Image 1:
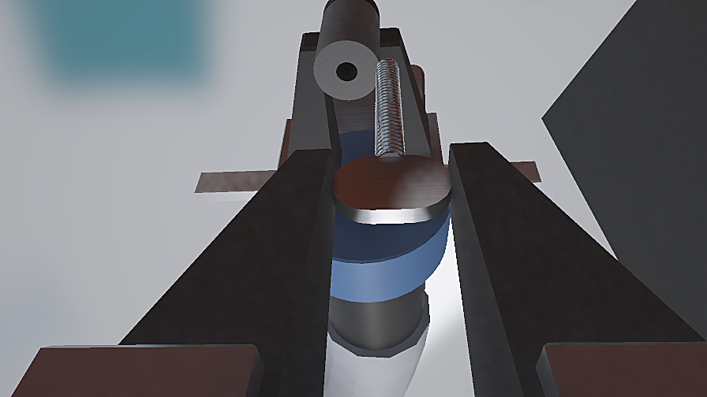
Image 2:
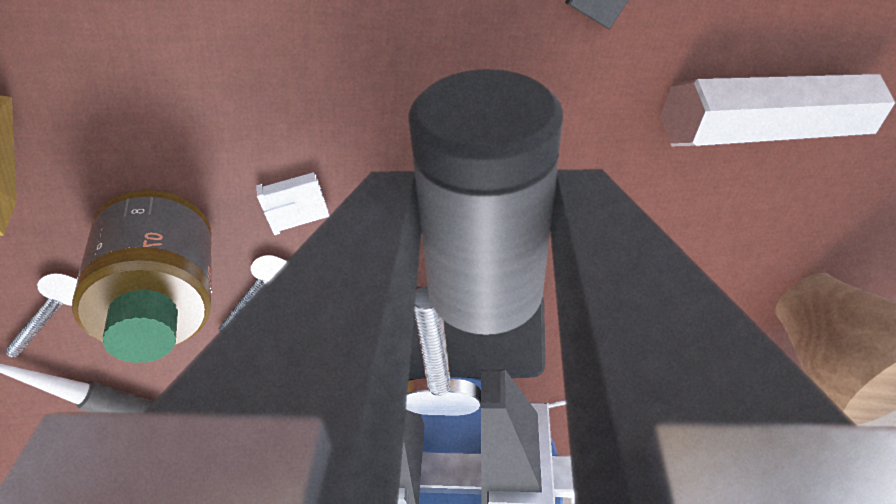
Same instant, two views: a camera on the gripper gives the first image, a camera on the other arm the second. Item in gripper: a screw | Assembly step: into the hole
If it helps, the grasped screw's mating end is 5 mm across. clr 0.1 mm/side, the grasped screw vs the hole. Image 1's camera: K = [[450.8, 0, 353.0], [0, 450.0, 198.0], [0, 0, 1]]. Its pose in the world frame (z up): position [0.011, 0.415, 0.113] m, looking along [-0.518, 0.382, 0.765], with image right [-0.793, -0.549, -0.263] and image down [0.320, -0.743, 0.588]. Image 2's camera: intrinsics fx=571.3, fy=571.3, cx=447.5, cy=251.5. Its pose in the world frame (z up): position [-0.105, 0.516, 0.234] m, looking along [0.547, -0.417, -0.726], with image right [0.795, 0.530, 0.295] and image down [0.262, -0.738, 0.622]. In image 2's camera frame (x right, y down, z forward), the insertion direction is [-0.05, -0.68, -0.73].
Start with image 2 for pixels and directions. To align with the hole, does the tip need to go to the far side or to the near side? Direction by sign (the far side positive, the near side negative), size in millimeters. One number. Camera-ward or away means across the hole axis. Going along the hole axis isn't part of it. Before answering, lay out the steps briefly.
Tip at (426, 297), hole at (485, 287)
Gap along the axis ≈ 11.0 mm
Pushed straight in, it lands at (420, 252)
Its miss has a component of 38.9 px to the far side
Scale that way ≈ 5.07 px/mm
Offset = 38.9 / 5.07 = 7.7 mm
Final answer: -7.7
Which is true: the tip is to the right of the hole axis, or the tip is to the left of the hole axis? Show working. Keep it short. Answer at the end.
Tip at (426, 297), hole at (485, 287)
Gap along the axis ≈ 11.0 mm
Pushed straight in, it lands at (420, 252)
Its miss has a component of 62.0 px left
Scale that way ≈ 6.76 px/mm
Offset = 62.0 / 6.76 = 9.2 mm
Final answer: left
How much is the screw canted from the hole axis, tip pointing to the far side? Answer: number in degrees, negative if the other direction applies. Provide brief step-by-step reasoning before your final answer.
Tip at (426, 297)
30 mm back along its center line: (438, 378)
If it were straight, that would be at (437, 388)
The difference has a component of 9.8 px to the far side
At about 4.3 px/mm, that's 9.8 / 4.3 = 2.3 mm
Its back end leans asin(2.3 / 30) = 4° that way, so its tip points to the near side
Final answer: -4
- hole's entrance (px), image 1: (346, 72)
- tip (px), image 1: (387, 68)
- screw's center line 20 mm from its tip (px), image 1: (388, 118)
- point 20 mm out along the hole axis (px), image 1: (342, 121)
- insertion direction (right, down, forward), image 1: [0.04, -0.72, 0.69]
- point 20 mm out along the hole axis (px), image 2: (485, 362)
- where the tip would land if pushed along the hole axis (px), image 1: (386, 43)
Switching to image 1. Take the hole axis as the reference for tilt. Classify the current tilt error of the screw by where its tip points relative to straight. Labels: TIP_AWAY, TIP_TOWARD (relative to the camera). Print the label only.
TIP_AWAY
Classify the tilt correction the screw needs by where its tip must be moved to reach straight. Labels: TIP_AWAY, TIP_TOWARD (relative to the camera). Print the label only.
TIP_TOWARD
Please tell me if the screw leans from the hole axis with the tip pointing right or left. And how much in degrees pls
0°
